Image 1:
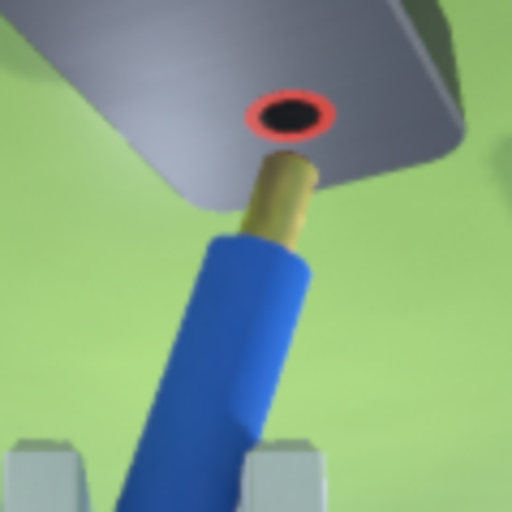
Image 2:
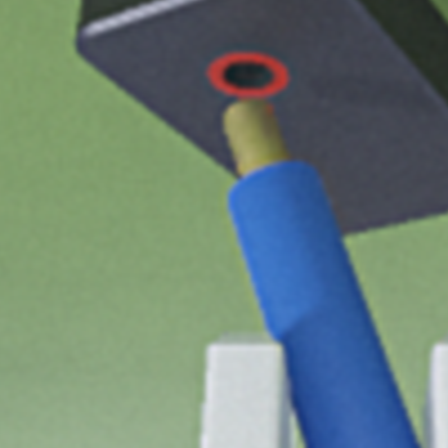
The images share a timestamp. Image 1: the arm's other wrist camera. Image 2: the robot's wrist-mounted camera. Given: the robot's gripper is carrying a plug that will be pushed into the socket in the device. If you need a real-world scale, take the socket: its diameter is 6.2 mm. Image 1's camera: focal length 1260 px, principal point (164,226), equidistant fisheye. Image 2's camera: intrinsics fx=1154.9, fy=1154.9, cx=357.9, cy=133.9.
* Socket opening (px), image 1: (290,116)
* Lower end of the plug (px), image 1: (292,161)
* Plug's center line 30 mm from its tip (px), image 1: (195,451)
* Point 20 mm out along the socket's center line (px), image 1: (301,301)
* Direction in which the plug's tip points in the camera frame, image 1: [0.32, -0.86, 0.41]
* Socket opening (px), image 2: (248,75)
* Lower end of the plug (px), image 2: (245,109)
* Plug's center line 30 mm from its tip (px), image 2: (329,351)
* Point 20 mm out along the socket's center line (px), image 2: (239,238)
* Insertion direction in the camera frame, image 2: [0.00, -0.86, 0.50]
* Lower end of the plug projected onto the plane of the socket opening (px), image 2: (248,72)
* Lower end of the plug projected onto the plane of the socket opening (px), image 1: (289,120)
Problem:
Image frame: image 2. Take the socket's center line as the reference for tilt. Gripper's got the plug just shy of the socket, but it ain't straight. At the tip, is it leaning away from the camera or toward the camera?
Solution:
Away
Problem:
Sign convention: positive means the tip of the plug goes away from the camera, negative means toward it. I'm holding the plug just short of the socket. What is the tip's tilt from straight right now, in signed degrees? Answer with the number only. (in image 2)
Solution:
6
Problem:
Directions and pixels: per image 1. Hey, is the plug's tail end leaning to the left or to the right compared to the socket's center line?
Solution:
Left
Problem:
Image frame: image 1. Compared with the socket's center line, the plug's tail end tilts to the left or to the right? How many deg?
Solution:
Left, 19°
